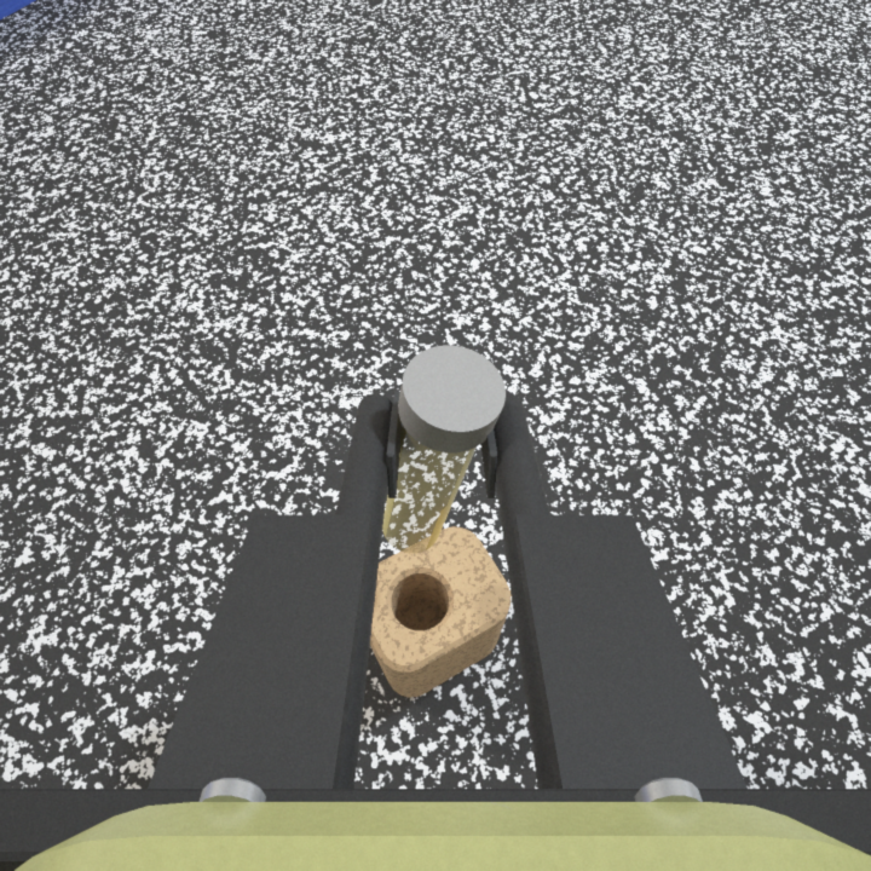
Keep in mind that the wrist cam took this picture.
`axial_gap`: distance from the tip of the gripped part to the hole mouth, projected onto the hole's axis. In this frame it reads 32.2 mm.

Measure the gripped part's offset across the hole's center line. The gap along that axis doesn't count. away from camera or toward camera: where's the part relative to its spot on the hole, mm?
away from camera, 11.5 mm
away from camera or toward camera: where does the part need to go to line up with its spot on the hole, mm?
toward camera, 11.5 mm
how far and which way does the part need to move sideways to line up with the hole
0.9 mm right
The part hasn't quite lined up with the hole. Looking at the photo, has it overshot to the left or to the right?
It has overshot to the left.
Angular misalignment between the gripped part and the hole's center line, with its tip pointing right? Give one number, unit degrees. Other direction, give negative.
-8.6
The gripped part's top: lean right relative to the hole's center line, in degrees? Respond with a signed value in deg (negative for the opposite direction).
+8.6
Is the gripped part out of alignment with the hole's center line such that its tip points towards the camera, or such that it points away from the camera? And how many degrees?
Away, 1.1°
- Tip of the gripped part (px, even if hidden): (410, 527)
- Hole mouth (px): (419, 600)
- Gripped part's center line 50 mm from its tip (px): (438, 438)
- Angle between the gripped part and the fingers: 63.2°
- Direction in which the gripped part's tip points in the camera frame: [-0.15, 0.51, 0.85]
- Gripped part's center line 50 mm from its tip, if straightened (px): (402, 435)
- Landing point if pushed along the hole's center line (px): (414, 565)
